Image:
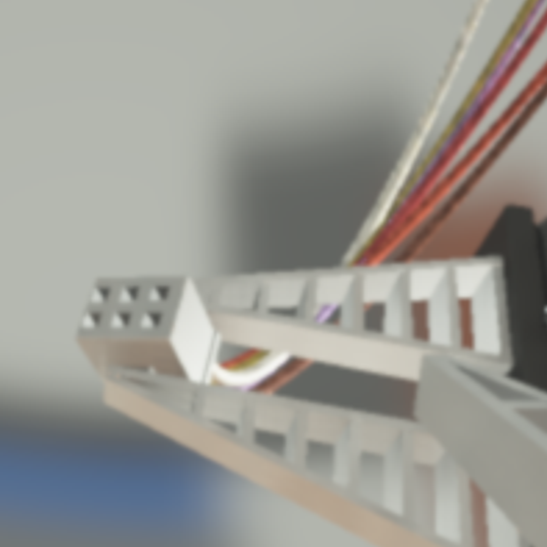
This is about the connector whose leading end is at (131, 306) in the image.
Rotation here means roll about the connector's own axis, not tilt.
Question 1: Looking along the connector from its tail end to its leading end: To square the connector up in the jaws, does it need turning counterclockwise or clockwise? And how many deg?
clockwise, 5°
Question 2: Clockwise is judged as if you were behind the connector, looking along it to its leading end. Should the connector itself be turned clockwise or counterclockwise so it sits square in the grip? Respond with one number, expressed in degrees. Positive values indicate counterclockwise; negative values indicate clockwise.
-5
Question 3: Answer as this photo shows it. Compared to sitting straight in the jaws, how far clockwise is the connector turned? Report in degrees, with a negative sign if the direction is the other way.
5
